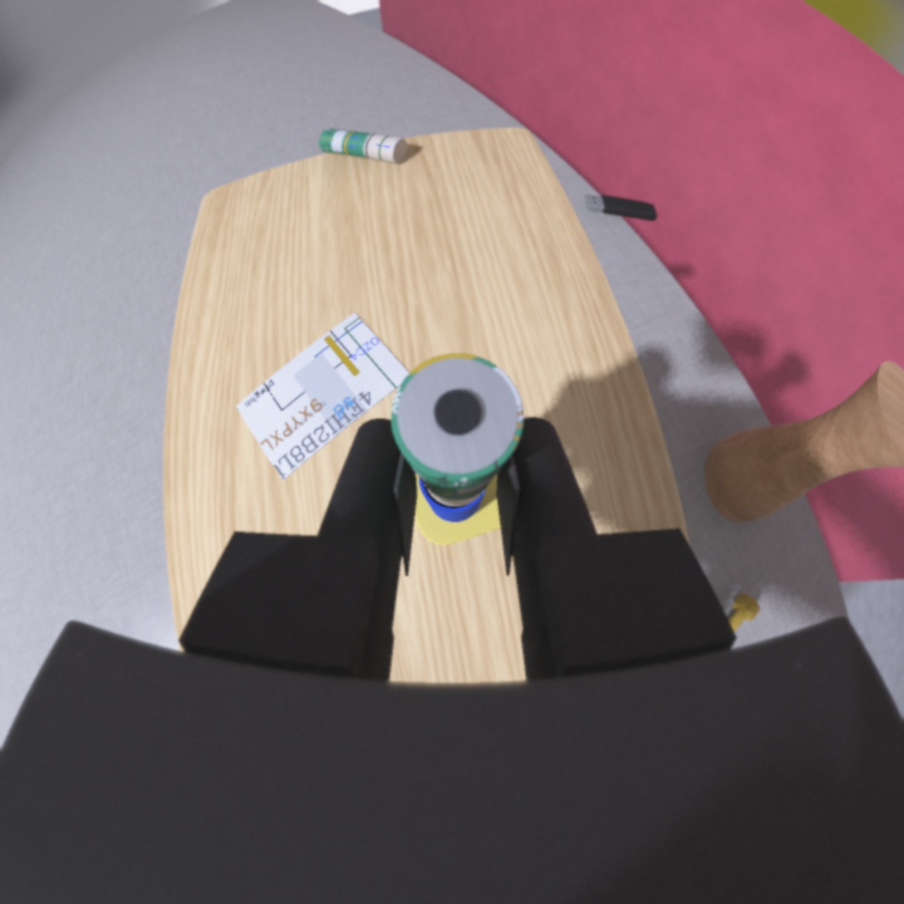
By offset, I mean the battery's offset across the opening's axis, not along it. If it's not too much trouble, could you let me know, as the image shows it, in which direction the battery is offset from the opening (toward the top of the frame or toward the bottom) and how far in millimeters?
Toward the bottom of the frame, 1.7 mm

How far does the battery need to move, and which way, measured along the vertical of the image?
1.7 mm toward the top

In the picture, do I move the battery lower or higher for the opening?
Move it higher in the picture.

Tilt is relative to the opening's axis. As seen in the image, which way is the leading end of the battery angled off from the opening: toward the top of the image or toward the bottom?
top

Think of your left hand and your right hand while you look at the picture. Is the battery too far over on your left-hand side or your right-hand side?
It's too far over on the right-hand side.
